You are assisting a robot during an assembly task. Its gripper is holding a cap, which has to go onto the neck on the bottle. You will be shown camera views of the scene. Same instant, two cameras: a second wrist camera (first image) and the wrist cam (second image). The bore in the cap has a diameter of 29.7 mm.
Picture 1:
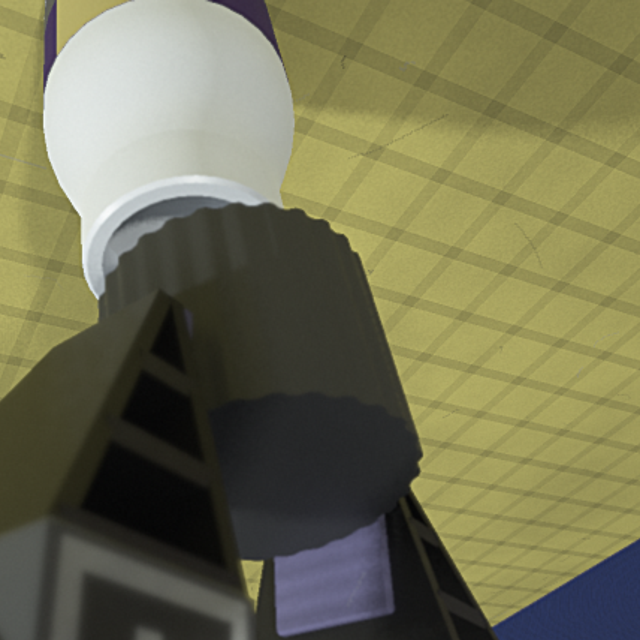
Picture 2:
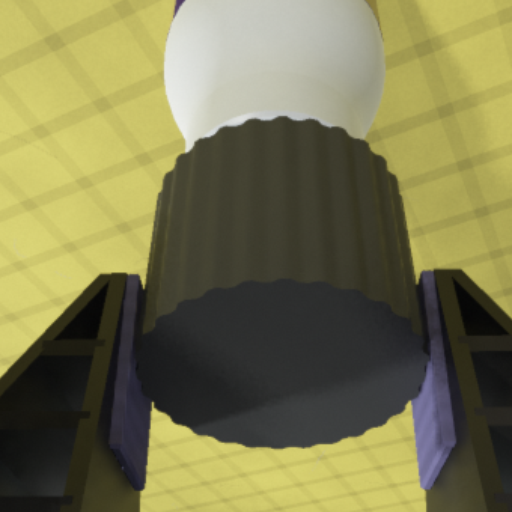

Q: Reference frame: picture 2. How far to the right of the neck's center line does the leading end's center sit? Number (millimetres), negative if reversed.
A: +0.5
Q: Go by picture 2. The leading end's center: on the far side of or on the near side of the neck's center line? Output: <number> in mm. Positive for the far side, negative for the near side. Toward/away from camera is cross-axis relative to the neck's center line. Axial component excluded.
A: -5.6
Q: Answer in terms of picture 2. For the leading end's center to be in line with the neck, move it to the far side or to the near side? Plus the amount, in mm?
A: far side, 5.6 mm
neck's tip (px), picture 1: [188, 264]
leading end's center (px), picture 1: [232, 308]
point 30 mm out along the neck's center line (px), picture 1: [212, 444]
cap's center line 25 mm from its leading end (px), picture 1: [263, 475]
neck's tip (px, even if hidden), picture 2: [275, 190]
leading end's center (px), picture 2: [279, 217]
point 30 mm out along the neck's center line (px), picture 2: [276, 345]
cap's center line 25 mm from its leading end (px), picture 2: [280, 363]
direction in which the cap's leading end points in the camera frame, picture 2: [0.01, -0.76, 0.65]
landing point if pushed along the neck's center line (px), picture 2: [278, 162]
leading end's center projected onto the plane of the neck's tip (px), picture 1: [221, 244]
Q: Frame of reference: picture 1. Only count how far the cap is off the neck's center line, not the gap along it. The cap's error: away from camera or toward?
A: Toward the camera.
